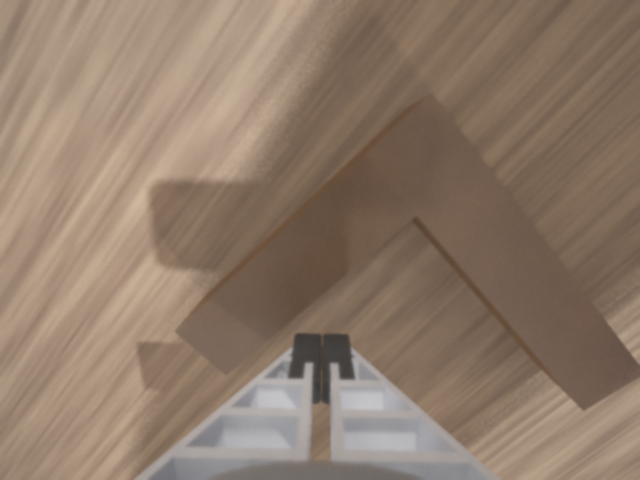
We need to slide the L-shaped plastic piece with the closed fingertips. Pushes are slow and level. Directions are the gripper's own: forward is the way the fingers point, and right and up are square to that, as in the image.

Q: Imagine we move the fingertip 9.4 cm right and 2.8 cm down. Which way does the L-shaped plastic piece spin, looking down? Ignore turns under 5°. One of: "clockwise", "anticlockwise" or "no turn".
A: no turn

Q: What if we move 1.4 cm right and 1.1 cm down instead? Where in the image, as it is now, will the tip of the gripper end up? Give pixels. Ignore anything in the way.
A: (365, 375)
